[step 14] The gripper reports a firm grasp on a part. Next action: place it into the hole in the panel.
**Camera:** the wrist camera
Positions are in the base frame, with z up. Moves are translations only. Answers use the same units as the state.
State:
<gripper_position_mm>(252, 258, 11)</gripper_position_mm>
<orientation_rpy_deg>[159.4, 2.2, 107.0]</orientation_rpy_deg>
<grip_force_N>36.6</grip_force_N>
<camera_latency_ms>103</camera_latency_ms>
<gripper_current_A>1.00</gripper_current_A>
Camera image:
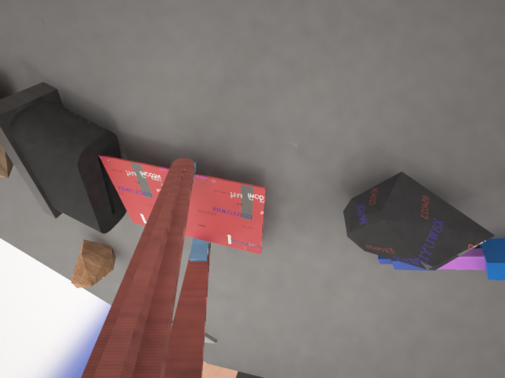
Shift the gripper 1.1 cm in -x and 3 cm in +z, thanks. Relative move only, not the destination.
(-11, 0, 30)

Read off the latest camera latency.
103 ms
